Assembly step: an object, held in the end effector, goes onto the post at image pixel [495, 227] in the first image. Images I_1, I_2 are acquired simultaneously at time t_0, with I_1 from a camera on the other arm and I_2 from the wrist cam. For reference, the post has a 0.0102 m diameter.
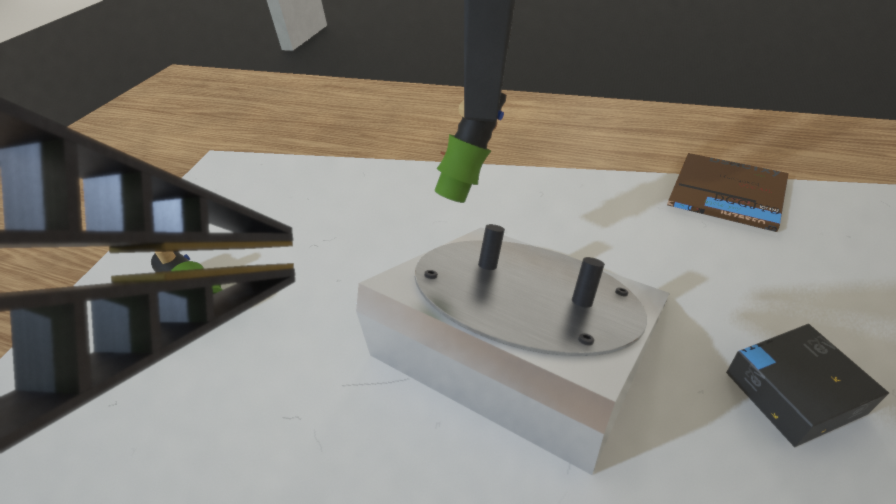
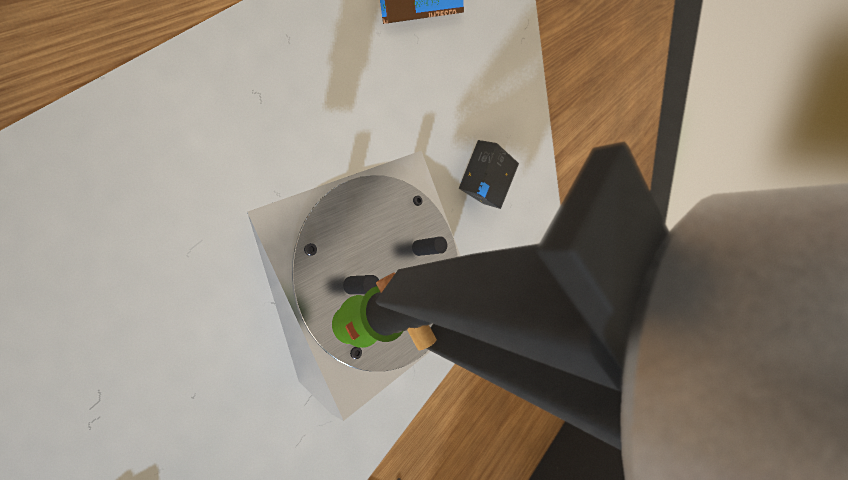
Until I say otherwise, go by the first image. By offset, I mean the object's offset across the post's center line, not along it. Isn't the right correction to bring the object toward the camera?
Yes
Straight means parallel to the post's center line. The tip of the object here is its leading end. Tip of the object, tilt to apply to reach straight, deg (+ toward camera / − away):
-6°
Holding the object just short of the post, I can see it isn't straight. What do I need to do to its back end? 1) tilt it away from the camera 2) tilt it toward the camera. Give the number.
2
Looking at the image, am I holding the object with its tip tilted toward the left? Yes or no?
Yes
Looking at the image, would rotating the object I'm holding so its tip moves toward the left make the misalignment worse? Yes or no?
Yes
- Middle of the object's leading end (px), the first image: [449, 196]
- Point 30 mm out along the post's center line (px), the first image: [506, 171]
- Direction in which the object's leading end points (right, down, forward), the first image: [-0.35, 0.89, 0.28]
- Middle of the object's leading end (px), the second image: [348, 325]
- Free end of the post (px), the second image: [371, 284]
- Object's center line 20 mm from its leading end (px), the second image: [372, 317]
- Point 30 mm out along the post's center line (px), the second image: [406, 284]
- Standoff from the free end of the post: 11 mm
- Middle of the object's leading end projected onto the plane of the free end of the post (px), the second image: [337, 323]
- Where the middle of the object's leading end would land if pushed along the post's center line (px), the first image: [446, 216]
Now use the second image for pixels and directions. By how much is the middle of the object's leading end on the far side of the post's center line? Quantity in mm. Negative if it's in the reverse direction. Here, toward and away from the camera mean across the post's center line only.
-17
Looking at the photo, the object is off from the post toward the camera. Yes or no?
Yes
